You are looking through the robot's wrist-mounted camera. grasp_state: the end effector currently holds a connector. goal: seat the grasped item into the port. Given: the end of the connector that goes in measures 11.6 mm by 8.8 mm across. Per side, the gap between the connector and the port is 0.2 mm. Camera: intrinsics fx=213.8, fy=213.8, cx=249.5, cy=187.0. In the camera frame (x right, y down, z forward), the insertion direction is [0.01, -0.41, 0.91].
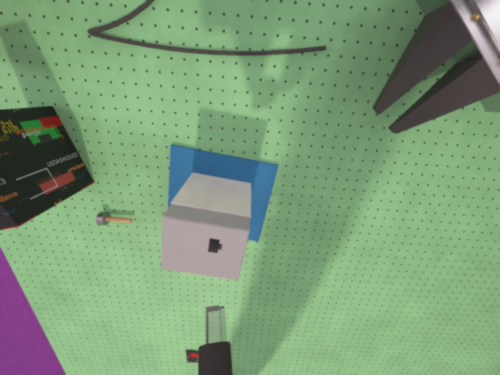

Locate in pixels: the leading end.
(213, 308)
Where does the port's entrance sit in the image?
(213, 245)
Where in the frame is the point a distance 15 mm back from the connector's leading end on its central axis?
(214, 344)
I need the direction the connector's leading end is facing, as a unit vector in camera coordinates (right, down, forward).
[-0.14, -0.75, 0.65]
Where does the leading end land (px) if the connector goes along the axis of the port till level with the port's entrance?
(223, 250)
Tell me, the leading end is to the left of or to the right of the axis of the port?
Right
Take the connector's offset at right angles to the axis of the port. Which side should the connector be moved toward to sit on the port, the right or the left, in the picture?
left
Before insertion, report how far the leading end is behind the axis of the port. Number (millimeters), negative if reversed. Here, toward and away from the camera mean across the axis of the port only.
3
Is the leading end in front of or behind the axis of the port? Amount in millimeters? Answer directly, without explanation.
3 mm behind
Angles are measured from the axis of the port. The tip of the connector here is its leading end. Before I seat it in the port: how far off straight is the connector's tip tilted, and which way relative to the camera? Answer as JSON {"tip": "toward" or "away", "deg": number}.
{"tip": "toward", "deg": 22}
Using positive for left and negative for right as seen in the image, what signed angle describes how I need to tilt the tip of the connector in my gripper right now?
-14°
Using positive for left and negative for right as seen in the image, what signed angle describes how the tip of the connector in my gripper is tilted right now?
14°
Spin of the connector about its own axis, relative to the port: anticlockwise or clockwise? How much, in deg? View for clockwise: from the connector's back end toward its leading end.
11 degrees anticlockwise
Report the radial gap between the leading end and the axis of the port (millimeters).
8
